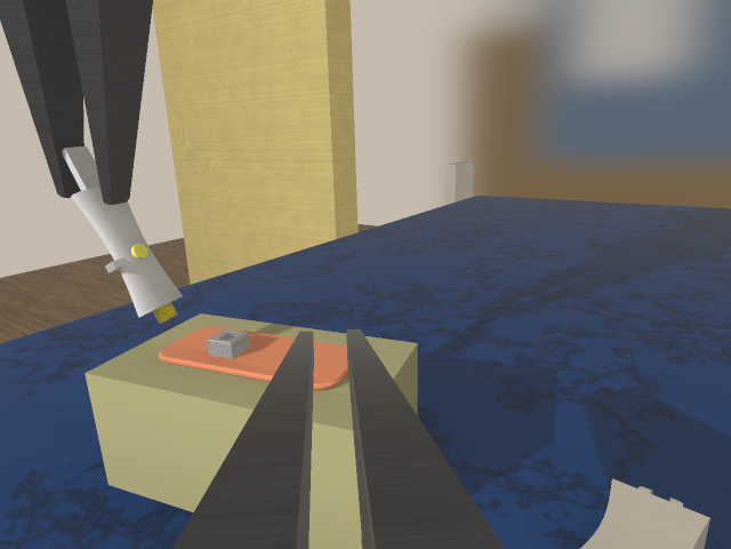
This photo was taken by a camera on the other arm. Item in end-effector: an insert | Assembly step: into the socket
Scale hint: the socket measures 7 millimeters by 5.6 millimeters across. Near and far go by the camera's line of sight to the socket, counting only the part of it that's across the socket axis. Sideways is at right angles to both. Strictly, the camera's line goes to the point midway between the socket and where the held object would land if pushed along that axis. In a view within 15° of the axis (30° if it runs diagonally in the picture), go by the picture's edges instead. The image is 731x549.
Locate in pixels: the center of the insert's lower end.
(168, 319)

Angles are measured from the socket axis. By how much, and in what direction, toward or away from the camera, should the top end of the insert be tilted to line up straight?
19° toward the camera

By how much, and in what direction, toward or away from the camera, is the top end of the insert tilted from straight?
19° away from the camera

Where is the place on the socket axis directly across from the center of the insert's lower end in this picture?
(225, 315)

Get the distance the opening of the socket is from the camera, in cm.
18.1 cm

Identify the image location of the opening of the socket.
(227, 335)

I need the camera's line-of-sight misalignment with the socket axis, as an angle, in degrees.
68°

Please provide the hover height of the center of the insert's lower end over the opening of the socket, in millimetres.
8 mm

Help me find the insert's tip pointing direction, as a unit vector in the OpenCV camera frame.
[0.45, 0.89, 0.09]

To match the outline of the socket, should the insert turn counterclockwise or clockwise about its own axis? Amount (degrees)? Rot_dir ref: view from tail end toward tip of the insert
Counterclockwise, 3°

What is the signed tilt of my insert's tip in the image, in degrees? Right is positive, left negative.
20°

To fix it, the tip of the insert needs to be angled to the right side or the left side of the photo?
It needs to be angled to the left side.

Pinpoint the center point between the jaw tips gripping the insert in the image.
(94, 199)

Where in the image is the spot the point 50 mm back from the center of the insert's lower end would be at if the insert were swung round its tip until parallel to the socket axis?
(146, 173)

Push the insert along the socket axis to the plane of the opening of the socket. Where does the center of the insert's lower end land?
(172, 339)
